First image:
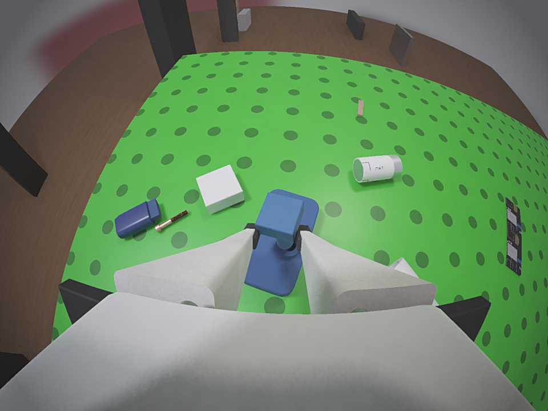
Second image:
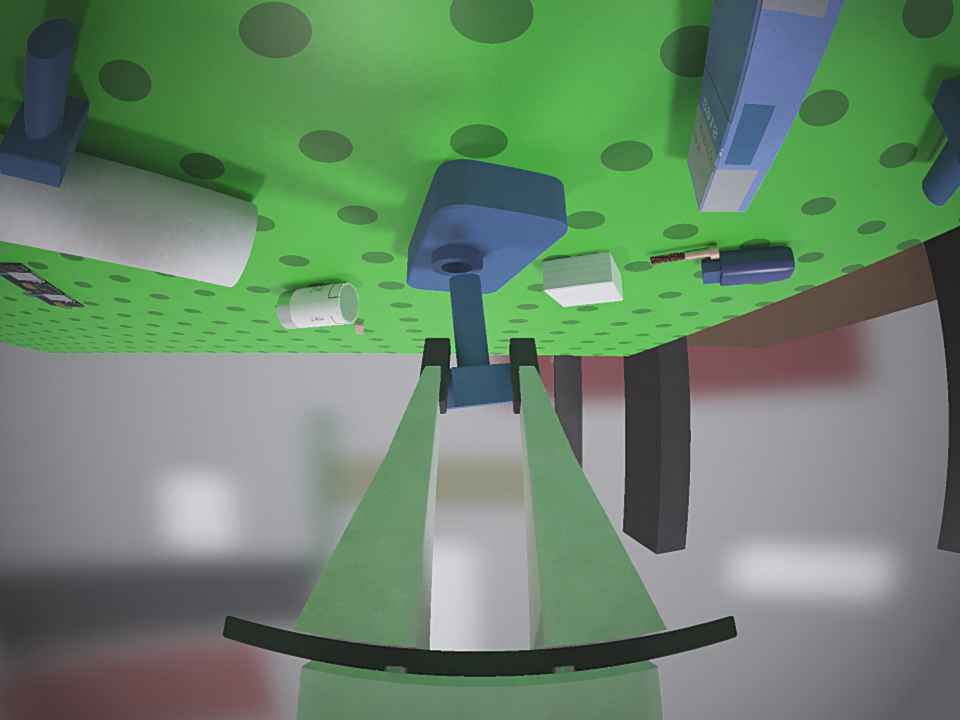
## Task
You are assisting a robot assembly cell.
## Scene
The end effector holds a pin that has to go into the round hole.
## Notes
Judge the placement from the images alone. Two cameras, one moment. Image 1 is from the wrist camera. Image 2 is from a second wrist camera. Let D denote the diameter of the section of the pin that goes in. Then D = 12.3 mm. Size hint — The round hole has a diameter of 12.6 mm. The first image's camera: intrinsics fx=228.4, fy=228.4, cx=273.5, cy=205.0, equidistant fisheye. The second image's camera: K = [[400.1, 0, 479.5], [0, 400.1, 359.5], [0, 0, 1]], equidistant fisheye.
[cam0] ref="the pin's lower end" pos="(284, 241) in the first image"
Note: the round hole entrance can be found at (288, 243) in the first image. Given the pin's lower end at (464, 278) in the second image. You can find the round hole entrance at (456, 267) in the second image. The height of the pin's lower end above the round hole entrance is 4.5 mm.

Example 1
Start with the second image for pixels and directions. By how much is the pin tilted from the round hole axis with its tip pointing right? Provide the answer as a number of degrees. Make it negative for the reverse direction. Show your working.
Tip at (464, 278)
30 mm back along its center line: (472, 355)
If it were straight, that would be at (463, 355)
The difference has a component of 8.6 px right
At about 2.68 px/mm, that's 8.6 / 2.68 = 3.2 mm
Its tail end leans asin(3.2 / 30) = 6° that way, so its tip points left
Answer: -6
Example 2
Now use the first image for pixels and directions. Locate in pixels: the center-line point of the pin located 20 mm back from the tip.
(283, 231)
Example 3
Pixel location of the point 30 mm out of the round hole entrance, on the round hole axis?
(291, 229)
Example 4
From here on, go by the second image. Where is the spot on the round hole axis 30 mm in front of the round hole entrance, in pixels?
(455, 343)
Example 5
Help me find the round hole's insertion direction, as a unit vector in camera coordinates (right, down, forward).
[0.00, -0.99, 0.13]
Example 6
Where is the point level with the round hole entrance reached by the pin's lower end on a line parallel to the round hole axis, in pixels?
(464, 267)
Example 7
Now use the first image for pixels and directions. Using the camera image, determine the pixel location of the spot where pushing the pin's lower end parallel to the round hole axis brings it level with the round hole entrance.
(284, 243)
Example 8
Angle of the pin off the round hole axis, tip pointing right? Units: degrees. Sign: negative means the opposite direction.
+6
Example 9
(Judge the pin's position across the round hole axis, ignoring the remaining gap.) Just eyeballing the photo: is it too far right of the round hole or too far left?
It's too far left.
